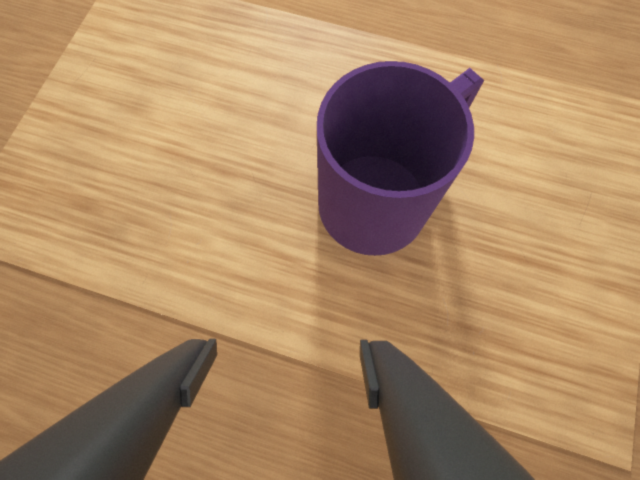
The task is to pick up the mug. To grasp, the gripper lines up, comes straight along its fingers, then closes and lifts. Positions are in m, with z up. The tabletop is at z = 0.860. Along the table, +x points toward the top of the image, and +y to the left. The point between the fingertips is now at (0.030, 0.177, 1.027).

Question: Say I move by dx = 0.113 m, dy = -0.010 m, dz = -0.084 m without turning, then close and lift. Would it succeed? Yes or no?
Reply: Yes
